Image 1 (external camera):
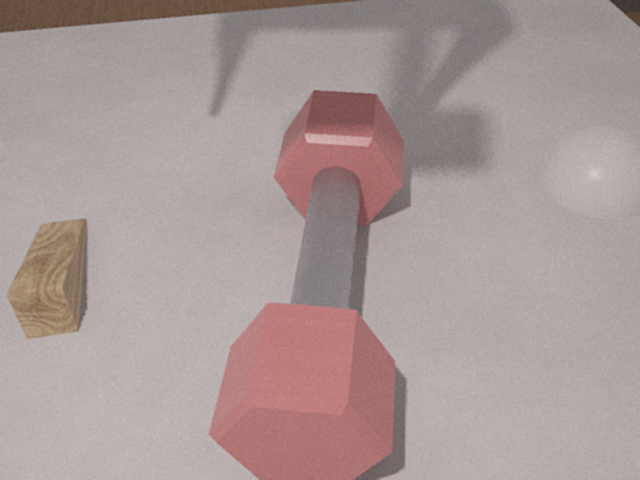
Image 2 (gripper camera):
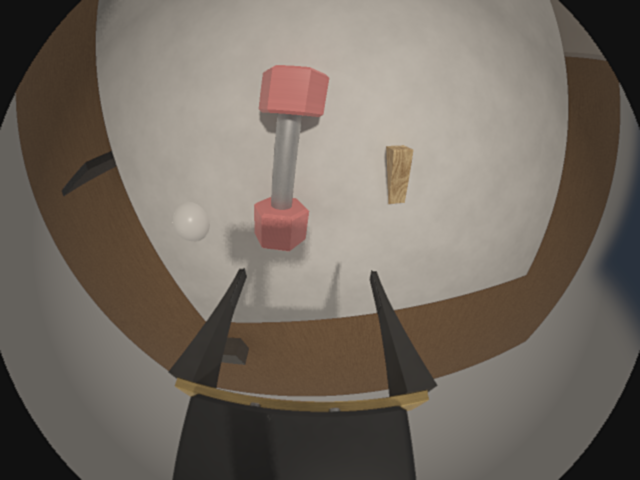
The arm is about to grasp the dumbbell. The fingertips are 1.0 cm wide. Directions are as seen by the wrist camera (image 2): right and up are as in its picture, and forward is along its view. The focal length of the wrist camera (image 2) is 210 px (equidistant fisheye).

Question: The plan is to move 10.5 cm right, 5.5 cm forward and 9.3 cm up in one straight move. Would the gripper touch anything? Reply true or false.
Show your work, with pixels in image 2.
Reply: Path of the gripper's tip: [306, 274] to [403, 181]
Height above the table: 12.1 cm to 2.3 cm
Nothing is in the way.
Answer: false

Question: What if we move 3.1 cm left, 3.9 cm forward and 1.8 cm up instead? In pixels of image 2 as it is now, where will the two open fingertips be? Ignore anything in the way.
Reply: [230, 248] and [328, 250]

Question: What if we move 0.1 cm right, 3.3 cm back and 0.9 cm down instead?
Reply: [232, 292] and [382, 296]
